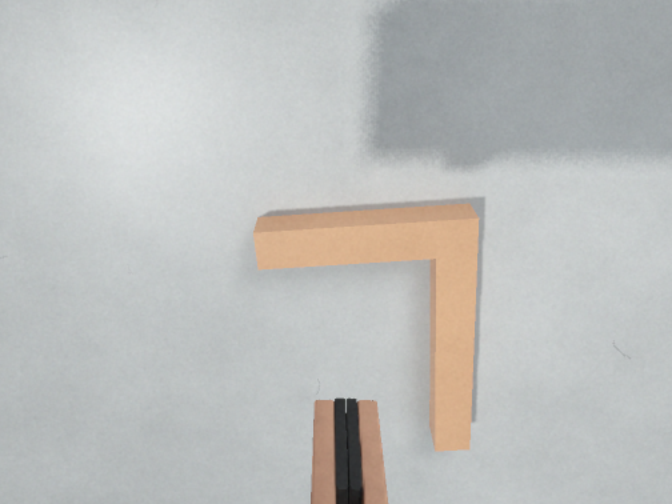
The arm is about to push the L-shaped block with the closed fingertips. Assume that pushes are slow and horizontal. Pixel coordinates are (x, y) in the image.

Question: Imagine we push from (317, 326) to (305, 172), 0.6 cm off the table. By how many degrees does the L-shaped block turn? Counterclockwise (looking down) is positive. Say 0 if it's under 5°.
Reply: -29
